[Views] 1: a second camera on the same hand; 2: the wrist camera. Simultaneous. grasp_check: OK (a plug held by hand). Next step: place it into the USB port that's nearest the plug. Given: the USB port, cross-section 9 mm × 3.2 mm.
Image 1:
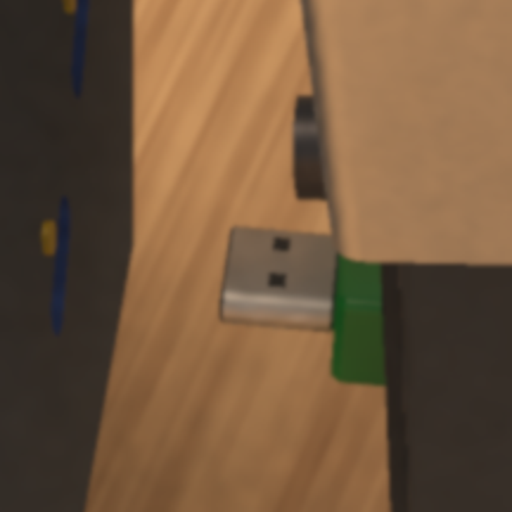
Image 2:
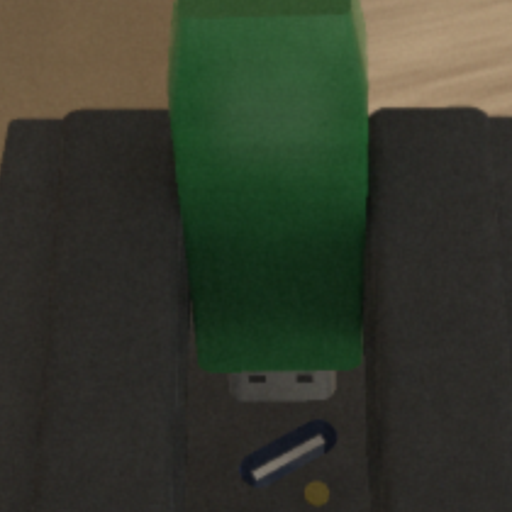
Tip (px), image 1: (225, 273)
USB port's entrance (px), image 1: (60, 265)
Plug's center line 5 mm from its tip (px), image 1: (305, 280)
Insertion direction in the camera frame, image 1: [-1.00, -0.02, 0.01]
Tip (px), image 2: (282, 389)
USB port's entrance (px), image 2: (288, 452)
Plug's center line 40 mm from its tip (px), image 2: (265, 17)
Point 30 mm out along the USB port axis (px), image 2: (290, 262)
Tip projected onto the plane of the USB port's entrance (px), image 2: (282, 445)
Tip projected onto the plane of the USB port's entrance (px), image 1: (64, 269)

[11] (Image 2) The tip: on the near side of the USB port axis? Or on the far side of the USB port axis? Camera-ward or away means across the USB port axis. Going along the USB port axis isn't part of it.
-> Far side

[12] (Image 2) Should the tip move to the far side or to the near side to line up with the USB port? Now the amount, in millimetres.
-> Near side, 1 mm

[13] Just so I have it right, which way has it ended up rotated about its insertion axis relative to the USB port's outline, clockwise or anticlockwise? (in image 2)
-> Clockwise

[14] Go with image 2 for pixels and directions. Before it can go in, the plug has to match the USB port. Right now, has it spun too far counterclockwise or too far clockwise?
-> clockwise

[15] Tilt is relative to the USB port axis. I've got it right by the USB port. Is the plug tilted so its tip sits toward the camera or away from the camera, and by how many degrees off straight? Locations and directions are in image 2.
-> Tip toward the camera, 6°

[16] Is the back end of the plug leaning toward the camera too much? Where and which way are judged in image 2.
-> No

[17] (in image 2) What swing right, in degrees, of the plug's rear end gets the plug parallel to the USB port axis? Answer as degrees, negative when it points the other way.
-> +1

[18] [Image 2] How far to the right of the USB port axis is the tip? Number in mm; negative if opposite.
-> -1
